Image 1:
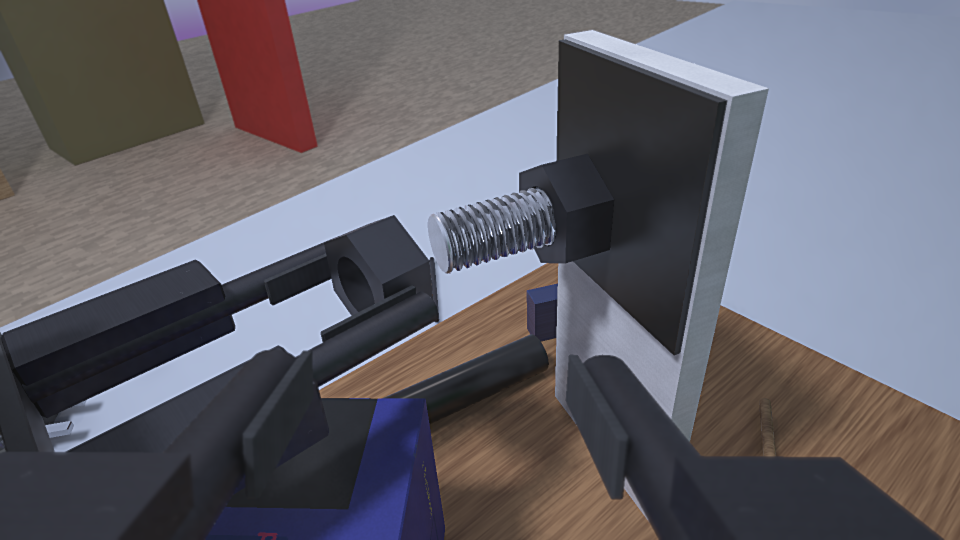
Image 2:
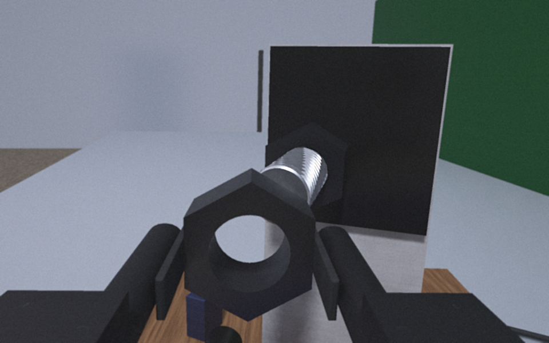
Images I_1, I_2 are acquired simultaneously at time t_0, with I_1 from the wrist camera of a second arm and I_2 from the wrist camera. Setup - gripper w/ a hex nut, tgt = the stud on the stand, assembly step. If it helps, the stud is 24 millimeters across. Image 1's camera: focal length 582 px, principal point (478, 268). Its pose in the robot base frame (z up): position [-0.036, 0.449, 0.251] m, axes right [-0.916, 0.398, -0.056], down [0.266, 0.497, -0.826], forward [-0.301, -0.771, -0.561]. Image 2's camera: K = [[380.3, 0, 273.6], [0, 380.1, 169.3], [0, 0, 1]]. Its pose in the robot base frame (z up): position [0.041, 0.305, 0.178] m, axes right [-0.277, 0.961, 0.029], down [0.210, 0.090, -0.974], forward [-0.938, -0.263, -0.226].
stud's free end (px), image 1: (437, 244)
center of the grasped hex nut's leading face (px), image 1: (401, 265)
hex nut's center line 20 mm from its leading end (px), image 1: (356, 287)
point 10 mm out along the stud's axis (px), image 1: (412, 251)
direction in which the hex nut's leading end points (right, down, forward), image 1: [0.74, -0.39, 0.55]
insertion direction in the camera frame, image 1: [0.92, -0.27, 0.30]
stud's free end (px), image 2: (278, 196)
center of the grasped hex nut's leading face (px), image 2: (250, 230)
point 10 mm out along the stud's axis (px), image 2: (271, 204)
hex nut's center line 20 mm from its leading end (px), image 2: (249, 254)
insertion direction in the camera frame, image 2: [0.28, -0.21, 0.94]
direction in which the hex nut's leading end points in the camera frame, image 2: [-0.05, -0.20, 0.98]
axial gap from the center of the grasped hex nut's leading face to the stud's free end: 13.5 mm
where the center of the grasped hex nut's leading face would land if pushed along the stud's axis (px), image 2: (262, 217)
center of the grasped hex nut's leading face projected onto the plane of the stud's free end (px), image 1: (434, 256)
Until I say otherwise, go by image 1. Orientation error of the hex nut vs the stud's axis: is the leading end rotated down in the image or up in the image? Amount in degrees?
up, 9 deg
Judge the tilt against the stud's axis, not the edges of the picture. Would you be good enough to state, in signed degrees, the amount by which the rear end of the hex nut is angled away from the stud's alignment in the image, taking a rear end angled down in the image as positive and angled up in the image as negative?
+9°
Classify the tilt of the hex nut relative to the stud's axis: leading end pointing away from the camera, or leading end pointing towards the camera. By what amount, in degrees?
away, 17 deg
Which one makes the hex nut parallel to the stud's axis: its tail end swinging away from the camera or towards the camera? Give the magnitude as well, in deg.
away, 17 deg
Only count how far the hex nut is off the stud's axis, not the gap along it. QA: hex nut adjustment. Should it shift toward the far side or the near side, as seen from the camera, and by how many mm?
Near side, 10.3 mm
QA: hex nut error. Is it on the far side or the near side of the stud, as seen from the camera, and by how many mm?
Far side, 10.3 mm
